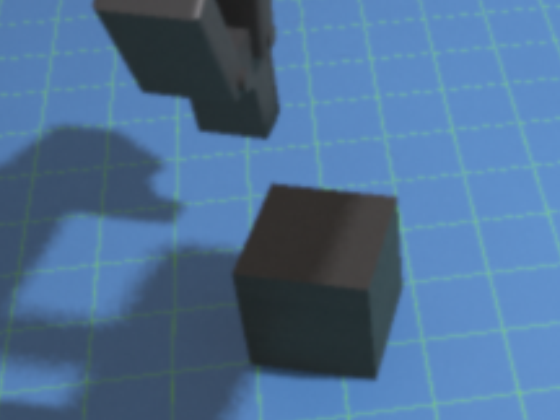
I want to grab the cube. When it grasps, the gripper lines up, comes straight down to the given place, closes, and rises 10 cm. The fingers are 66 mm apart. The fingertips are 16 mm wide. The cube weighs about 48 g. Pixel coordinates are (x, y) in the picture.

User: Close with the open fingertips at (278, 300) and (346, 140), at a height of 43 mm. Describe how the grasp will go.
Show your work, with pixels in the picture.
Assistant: Way in: clear.
Between the pads: nothing. They close 6 mm short of it.
Answer: The fingers miss it, and close on air.
